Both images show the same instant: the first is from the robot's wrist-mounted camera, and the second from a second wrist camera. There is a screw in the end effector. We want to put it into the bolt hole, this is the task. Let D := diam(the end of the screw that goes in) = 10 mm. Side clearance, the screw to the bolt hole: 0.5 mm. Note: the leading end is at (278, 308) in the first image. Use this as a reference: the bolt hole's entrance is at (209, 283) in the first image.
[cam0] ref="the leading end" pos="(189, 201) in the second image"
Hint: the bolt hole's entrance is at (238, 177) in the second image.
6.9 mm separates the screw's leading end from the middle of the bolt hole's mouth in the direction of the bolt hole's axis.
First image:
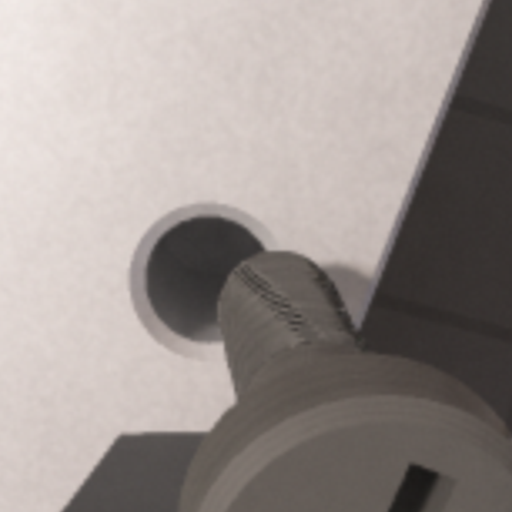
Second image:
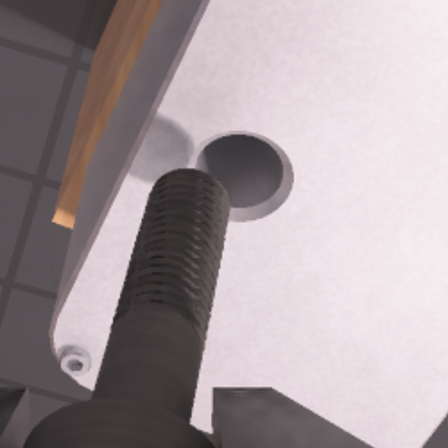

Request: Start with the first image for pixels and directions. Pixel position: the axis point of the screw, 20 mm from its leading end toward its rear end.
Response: (303, 379)
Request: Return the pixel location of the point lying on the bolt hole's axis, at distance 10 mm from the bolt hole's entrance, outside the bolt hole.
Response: (207, 307)
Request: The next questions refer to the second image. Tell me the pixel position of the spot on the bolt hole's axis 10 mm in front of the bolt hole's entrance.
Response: (236, 224)
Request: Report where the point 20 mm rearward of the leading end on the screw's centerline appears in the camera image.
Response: (166, 301)
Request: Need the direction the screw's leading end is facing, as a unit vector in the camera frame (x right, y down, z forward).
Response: [0.14, -0.53, 0.84]
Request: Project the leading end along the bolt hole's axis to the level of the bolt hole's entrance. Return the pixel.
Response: (193, 169)
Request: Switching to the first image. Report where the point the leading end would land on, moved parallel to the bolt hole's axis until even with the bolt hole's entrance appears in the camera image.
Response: (276, 291)
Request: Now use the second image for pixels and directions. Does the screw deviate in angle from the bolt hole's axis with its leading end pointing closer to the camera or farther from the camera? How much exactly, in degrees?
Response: 2.3° farther
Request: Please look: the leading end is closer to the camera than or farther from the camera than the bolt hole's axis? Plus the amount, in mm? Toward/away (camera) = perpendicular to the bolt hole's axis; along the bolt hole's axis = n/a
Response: 0.6 mm closer
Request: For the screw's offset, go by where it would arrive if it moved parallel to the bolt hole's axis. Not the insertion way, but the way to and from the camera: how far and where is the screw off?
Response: 0.6 mm too close to the camera
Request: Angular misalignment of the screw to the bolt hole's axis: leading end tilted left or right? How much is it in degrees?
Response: 3.8° right
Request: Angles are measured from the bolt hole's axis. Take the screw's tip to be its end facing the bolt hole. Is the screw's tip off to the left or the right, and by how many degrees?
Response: The right, 3.8°
